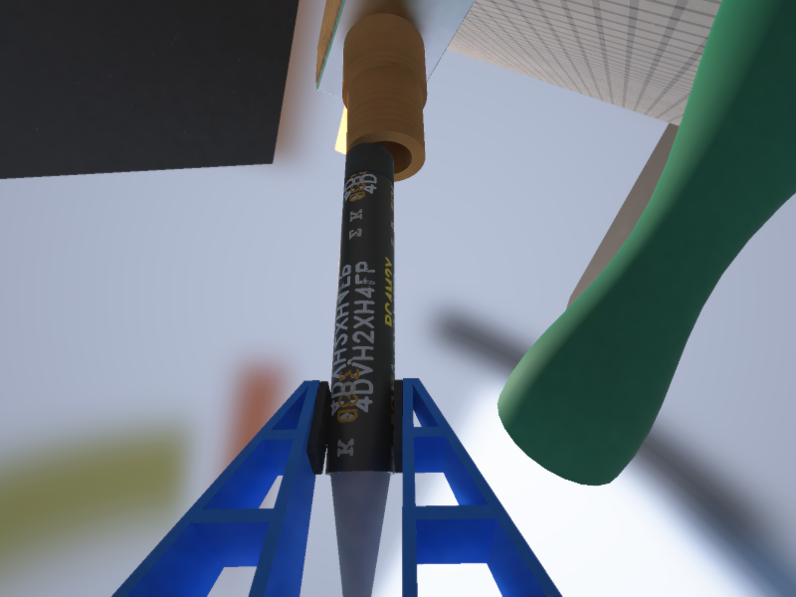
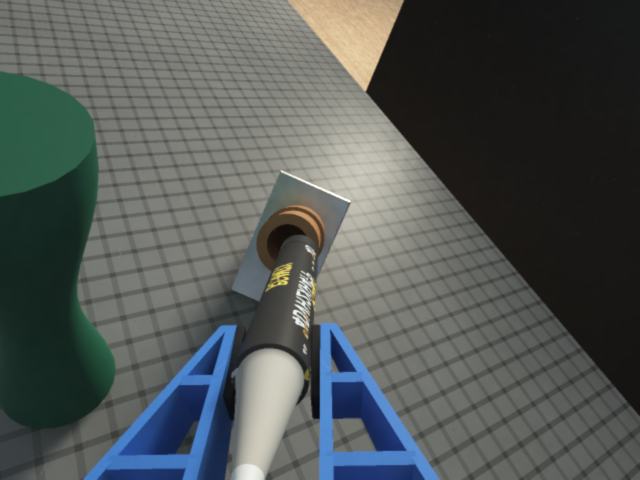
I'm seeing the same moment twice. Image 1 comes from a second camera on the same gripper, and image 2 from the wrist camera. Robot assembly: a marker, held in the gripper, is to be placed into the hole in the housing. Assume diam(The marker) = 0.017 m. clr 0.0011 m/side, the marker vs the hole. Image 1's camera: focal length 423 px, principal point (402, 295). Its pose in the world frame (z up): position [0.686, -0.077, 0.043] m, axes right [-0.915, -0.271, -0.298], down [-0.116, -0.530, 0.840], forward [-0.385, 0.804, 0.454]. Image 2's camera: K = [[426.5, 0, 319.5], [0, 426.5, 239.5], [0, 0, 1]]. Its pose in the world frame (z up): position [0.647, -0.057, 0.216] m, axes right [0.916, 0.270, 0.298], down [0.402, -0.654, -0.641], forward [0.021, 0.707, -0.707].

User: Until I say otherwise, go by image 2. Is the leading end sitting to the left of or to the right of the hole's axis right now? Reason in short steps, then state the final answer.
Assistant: Leading end at (299, 252), hole at (287, 245)
Gap along the axis ≈ 2.5 mm
Pushed straight in, it lands at (299, 251)
Its miss has a component of 12.1 px right
Scale that way ≈ 2.19 px/mm
Offset = 12.1 / 2.19 = 5.5 mm
Final answer: Right
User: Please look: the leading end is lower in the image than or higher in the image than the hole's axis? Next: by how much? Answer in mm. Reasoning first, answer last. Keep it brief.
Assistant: Leading end at (299, 252), hole at (287, 245)
Gap along the axis ≈ 2.5 mm
Pushed straight in, it lands at (299, 251)
Its miss has a component of 6.8 px toward the bottom of the picture
Scale that way ≈ 2.17 px/mm
Offset = 6.8 / 2.17 = 3.1 mm
Final answer: Lower, 3.1 mm
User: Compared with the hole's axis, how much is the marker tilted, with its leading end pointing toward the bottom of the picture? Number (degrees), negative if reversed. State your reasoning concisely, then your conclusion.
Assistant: Leading end at (299, 252)
50 mm back along its center line: (290, 291)
If it were straight, that would be at (288, 273)
The difference has a component of 18.4 px toward the bottom of the picture
At about 2.92 px/mm, that's 18.4 / 2.92 = 6.3 mm
Its back end leans asin(6.3 / 50) = 7° that way, so its leading end points toward the top of the picture
Final answer: -7
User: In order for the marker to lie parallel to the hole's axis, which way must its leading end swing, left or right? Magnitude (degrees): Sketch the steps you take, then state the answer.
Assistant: Leading end at (299, 252)
50 mm back along its center line: (290, 291)
If it were straight, that would be at (288, 273)
The difference has a component of 1.8 px right
At about 2.97 px/mm, that's 1.8 / 2.97 = 0.6 mm
Its back end leans asin(0.6 / 50) = 1° that way, so its leading end points left
Final answer: Right, 1°
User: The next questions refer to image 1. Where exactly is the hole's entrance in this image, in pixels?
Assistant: (385, 159)
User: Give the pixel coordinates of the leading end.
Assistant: (369, 159)
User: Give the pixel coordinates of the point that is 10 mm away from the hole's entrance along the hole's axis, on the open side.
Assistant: (386, 182)
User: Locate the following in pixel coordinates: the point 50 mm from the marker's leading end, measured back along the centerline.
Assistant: (366, 282)
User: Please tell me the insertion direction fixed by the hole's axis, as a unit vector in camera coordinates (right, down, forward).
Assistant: [-0.03, -0.94, 0.35]
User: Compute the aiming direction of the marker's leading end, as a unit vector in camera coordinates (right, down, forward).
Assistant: [-0.01, -0.89, 0.46]
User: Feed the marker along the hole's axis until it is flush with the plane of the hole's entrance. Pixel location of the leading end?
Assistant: (369, 153)
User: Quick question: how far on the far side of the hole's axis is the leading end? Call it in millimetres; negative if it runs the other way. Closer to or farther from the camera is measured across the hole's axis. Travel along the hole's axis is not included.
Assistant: -2.9
